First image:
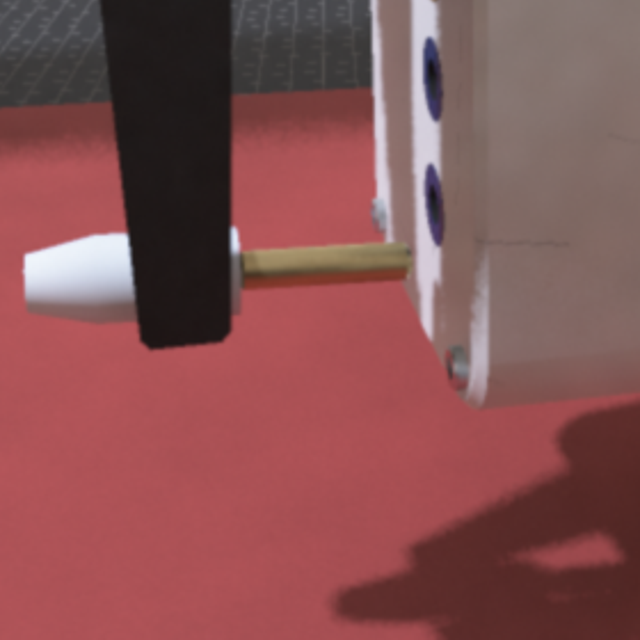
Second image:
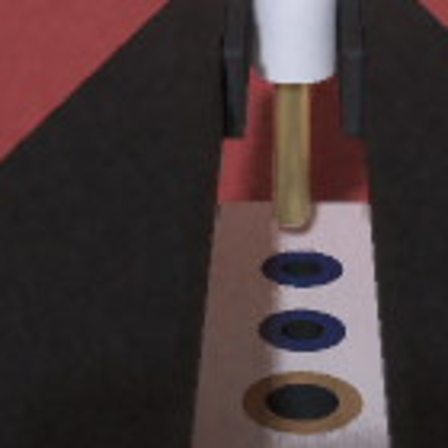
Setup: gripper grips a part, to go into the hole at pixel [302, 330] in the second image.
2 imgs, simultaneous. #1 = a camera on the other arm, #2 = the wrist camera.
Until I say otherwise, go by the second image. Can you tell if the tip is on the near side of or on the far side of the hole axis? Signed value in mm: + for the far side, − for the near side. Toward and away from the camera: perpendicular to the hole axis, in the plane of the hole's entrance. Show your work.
The second image: tip at x=290, y=221, hole at x=302, y=330
The first image: tip at x=409, y=260, hole at x=432, y=79
Let g be the gap along the axis, d the offset away from the second image's camera, and s the offset to the right in the second image
s ≈ -1.5 mm
In the second image it looks 11.7 mm out along the axis: 0.88 g + 0.47 d = 11.7
In the first image it looks 18.6 mm across the axis (down is positive): 0.95 d - 0.31 s = 18.6
Solving: g = 3.1 mm, d = 19.1 mm
Answer: 19.1

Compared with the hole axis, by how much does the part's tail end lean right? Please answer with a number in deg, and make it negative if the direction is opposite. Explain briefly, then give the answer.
Tip at x=290, y=221
20 mm back along its center line: x=293, y=50
If it were straight, that would be at x=293, y=47
The difference has a component of 0.1 px right
At about 9.48 px/mm, that's 0.1 / 9.48 = 0.0 mm
Its tail end leans asin(0.0 / 20) = 0° that way
Answer: 0

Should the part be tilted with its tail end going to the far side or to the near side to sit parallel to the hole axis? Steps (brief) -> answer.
If it were straight, the part would be seen about 65° from end-on
It's seen about 63° from end-on
Its tail end leans 65 - 63 = 2° to the near side, so its tip points to the far side
Answer: far side

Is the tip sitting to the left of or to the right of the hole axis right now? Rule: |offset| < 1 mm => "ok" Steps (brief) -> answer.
Tip at x=290, y=221, hole at x=302, y=330
Gap along the axis ≈ 3.0 mm
Pushed straight in, it lands at x=289, y=246
Its miss has a component of 14.4 px left
Scale that way ≈ 9.58 px/mm
Offset = 14.4 / 9.58 = 1.5 mm
Answer: left
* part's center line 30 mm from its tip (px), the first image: x=119, y=278
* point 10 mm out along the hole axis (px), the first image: x=334, y=87
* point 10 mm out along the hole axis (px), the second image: x=304, y=238
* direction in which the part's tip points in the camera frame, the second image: [-0.02, 0.94, 0.34]
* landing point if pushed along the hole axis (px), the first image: x=438, y=257
